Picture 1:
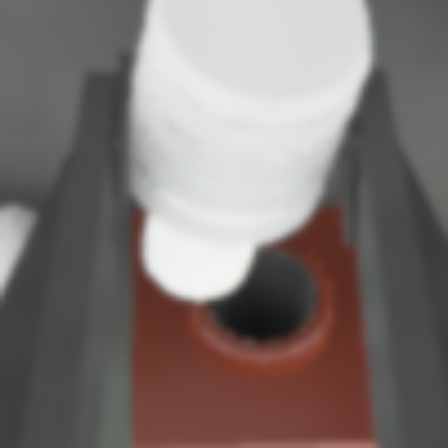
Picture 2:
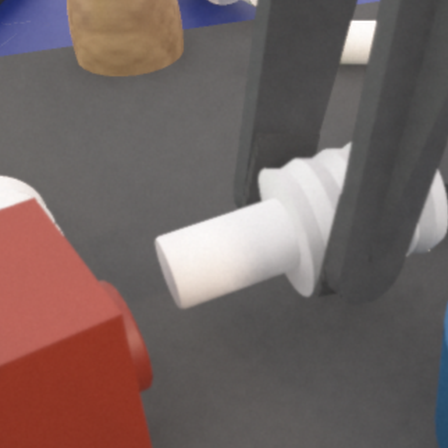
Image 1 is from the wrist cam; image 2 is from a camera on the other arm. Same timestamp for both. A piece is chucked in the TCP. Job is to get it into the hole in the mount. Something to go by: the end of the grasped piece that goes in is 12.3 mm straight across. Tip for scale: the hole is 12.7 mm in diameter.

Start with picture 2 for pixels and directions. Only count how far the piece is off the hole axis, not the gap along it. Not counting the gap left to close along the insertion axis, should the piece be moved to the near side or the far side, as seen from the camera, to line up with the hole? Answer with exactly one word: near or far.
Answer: near
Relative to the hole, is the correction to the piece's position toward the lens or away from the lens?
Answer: Toward the lens
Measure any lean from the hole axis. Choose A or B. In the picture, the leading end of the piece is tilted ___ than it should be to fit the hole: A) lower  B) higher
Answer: B
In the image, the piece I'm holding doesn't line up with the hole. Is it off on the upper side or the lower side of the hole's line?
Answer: upper
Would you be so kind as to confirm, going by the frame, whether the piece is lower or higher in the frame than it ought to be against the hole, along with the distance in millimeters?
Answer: Higher, 6.1 mm
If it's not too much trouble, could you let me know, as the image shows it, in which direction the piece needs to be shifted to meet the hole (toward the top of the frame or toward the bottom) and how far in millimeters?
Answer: Toward the bottom of the frame, 6.1 mm
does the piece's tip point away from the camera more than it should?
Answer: yes
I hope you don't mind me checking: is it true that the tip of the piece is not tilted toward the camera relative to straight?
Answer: Yes
